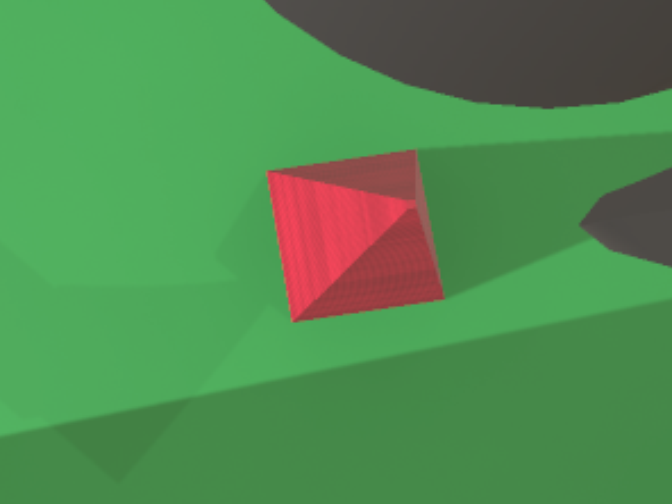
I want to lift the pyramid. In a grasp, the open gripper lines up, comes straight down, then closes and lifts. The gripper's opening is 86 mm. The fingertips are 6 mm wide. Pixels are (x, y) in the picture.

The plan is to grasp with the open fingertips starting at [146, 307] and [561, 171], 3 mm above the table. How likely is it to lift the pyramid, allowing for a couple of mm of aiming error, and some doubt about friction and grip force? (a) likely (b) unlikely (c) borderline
a
